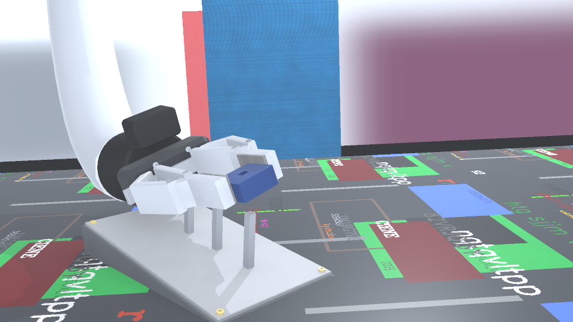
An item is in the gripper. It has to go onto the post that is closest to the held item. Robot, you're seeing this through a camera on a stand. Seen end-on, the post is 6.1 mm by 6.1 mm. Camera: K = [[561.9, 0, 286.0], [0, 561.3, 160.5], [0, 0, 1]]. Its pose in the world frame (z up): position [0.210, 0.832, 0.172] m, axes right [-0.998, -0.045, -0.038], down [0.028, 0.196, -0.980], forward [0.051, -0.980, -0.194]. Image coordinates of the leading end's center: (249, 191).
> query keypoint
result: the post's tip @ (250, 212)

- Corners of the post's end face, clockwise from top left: (244, 212), (250, 210), (255, 213), (249, 215)
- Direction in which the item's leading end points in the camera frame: [0.30, 0.91, 0.28]
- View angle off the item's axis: 72 degrees
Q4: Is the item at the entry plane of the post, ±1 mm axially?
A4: No
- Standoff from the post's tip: 16.5 mm
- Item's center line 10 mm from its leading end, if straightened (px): (250, 178)
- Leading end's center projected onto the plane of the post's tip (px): (249, 212)
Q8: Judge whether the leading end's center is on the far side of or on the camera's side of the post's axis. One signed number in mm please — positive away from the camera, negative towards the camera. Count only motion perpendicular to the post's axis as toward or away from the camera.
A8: +1.0
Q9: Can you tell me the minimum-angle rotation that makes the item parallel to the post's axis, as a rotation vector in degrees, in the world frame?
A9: [1, -20, 2]
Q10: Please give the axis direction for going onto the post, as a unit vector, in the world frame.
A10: [0.09, -0.09, -0.99]
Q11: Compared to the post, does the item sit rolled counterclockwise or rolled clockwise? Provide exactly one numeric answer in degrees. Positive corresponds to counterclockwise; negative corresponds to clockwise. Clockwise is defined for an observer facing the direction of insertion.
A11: -2
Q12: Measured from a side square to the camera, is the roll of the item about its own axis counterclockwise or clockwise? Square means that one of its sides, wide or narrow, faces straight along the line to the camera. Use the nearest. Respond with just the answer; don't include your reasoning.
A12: Counterclockwise
